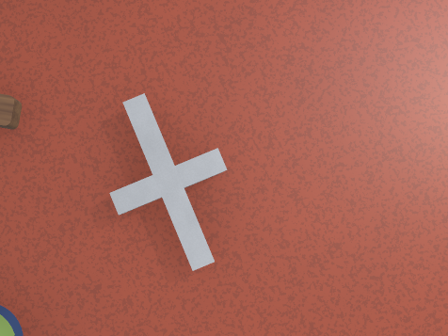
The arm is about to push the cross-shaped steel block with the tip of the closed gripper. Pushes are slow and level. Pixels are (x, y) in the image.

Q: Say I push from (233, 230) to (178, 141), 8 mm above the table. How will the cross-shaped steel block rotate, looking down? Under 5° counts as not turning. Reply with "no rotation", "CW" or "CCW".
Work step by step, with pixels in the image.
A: In the image, it goes mostly up.
The center of mass is at (168, 182).
The push's line passes right of the center of mass.
Pushing up, right of the center of mass, turns it counterclockwise.
Answer: CCW
